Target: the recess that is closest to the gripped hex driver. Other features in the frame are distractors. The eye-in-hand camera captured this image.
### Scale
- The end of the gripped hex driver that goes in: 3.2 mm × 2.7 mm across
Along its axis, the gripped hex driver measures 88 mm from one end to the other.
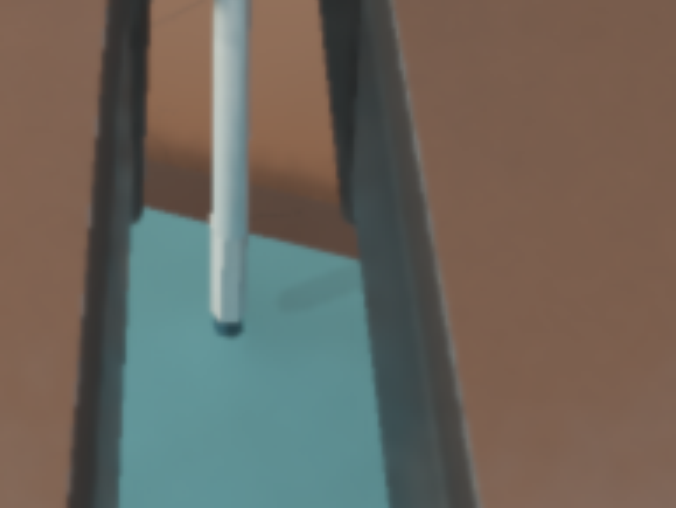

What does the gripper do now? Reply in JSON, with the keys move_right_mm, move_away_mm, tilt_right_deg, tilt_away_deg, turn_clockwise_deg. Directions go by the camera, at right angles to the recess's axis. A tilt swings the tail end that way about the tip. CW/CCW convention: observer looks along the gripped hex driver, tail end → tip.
{"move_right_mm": 0.0, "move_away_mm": 0.0, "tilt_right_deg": 0, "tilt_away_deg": 0, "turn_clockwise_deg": 19}
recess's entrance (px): (229, 324)
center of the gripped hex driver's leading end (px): (229, 311)
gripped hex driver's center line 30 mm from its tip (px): (232, 44)
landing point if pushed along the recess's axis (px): (229, 324)
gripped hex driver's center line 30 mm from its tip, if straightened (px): (232, 44)
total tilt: 0°
